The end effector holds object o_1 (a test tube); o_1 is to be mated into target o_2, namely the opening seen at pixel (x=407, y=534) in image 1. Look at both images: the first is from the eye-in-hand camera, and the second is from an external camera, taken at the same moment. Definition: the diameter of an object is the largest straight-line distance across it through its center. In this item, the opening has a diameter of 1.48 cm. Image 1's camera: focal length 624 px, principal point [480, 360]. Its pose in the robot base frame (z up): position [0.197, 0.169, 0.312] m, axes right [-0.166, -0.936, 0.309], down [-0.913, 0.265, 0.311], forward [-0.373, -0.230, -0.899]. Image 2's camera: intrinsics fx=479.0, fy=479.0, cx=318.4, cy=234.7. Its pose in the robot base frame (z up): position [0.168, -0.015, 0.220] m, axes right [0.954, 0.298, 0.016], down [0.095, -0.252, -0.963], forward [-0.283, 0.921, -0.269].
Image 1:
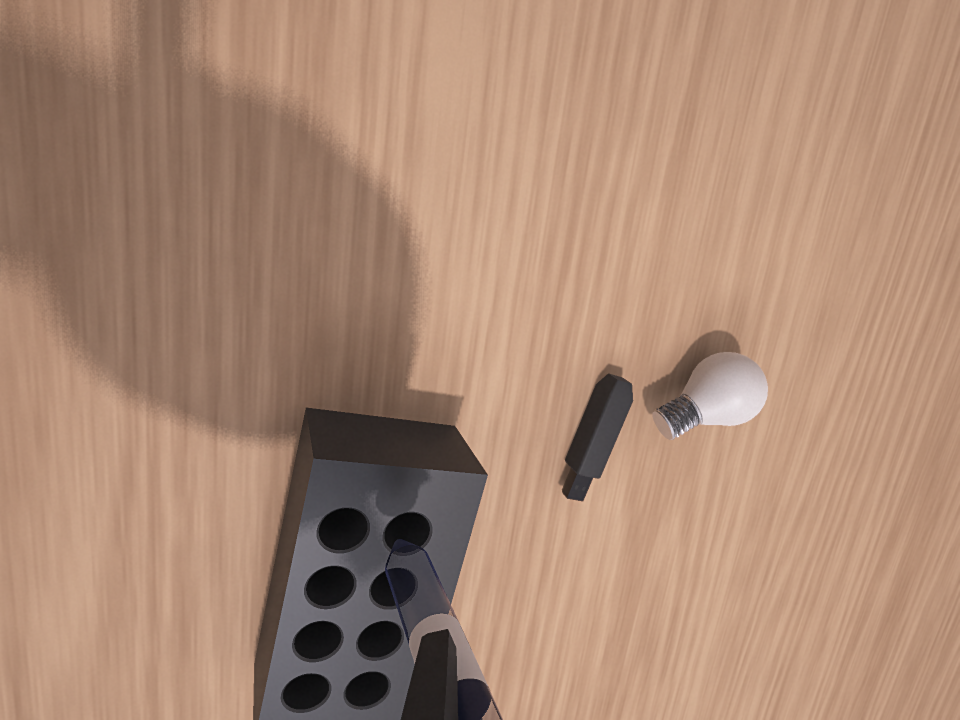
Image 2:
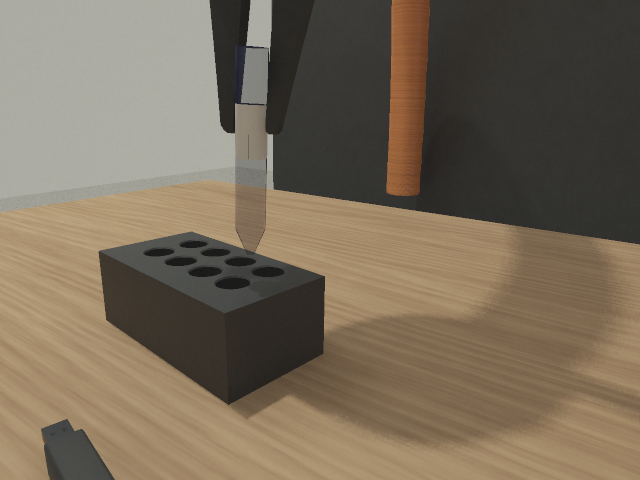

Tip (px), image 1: [399, 543]
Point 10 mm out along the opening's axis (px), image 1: [414, 552]
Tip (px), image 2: [250, 253]
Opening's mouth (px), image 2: [233, 282]
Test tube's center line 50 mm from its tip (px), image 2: [251, 135]
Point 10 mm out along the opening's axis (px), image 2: [232, 260]
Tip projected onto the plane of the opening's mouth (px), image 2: [251, 281]
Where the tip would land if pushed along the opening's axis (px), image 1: [391, 520]
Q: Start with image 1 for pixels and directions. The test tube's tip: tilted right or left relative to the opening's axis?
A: Left
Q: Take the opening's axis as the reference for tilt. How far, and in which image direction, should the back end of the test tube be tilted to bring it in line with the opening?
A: 1.6° to the left
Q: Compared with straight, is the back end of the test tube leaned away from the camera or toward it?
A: Toward the camera
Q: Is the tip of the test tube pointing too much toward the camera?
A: No
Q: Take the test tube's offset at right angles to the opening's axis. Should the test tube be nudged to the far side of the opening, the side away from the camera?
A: Yes
